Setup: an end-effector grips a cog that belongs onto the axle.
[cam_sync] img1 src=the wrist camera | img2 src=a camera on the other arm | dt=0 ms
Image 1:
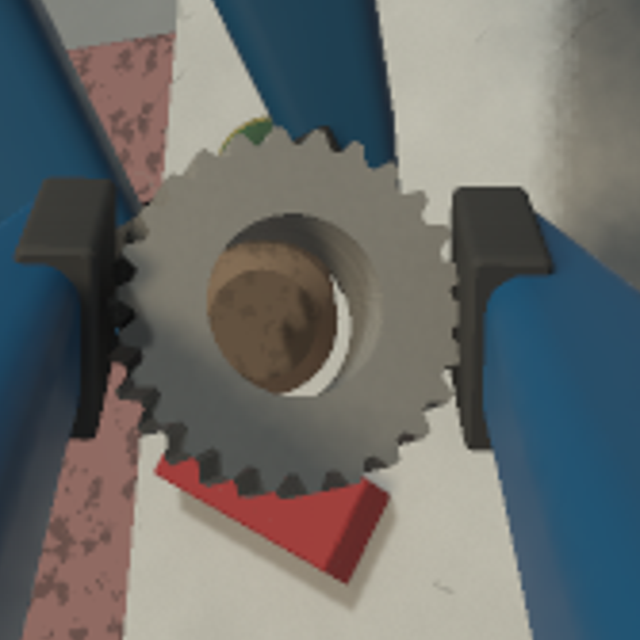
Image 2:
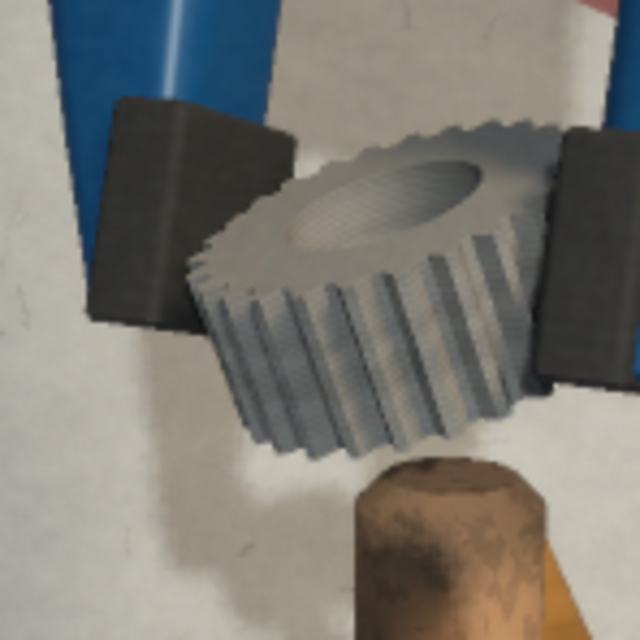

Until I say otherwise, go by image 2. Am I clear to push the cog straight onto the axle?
Not yet. Tilt the cog's tail end 18° right and 11° farther from the camera, pivoting on its leading end. Move the cog 1.4 mm right and 1.3 mm farther from the camera. Then guide it straight on.
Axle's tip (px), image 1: (262, 324)
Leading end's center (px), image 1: (268, 323)
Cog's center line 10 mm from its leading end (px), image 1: (291, 306)
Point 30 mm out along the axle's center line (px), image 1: (256, 400)
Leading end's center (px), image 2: (433, 355)
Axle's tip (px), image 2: (451, 475)
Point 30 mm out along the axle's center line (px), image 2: (458, 52)
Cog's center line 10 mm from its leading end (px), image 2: (390, 226)
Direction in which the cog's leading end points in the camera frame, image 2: [0.30, 0.89, 0.33]
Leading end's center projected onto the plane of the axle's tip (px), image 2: (431, 479)
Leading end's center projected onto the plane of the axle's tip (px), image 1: (269, 304)
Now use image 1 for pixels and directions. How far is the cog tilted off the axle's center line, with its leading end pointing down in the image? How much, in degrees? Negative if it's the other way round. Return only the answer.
18
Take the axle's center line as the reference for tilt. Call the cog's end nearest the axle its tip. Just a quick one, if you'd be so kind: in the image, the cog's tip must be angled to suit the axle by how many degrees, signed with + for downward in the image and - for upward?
-18°
